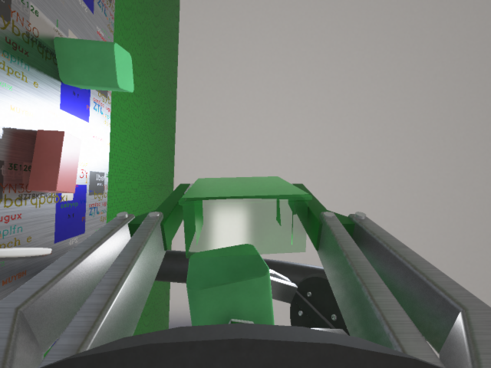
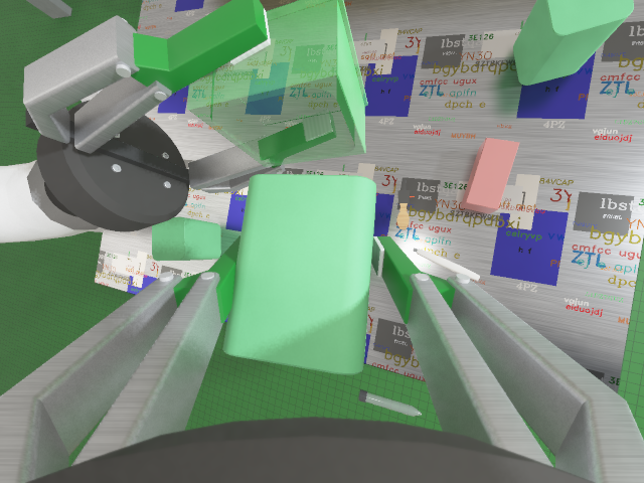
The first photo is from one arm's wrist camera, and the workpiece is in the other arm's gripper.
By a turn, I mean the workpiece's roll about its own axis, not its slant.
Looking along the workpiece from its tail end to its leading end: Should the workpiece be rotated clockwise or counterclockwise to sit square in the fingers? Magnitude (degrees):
12° clockwise
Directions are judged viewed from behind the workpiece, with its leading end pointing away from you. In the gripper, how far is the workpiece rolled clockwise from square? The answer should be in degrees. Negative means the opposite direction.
-12
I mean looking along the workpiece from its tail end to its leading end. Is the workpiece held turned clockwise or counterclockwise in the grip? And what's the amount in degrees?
12° counterclockwise
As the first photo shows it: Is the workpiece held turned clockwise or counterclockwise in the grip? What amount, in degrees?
12° clockwise
